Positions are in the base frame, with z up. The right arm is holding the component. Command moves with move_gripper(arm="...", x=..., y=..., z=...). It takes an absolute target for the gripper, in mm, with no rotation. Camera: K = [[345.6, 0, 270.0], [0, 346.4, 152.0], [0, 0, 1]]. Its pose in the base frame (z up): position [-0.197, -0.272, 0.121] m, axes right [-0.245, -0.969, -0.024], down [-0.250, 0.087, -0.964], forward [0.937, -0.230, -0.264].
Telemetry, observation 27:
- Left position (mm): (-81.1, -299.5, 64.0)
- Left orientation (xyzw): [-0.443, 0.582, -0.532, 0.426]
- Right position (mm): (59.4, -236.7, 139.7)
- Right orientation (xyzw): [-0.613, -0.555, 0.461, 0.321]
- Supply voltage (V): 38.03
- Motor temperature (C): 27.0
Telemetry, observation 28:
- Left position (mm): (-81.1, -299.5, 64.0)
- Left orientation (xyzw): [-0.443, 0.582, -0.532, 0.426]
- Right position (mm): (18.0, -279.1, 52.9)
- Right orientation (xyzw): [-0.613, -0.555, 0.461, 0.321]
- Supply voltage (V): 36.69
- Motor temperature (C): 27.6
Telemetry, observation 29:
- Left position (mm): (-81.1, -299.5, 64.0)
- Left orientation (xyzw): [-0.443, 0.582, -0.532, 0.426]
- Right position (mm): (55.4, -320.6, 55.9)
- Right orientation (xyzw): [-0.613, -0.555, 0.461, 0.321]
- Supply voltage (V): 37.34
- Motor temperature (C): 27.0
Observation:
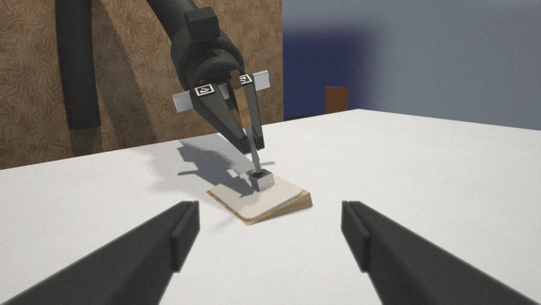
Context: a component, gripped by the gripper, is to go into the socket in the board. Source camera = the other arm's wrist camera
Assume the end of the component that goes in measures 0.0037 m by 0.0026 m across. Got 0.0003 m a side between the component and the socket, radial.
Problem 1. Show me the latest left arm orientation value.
[-0.443, 0.582, -0.532, 0.426]
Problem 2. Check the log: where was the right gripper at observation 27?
(59.4, -236.7, 139.7)
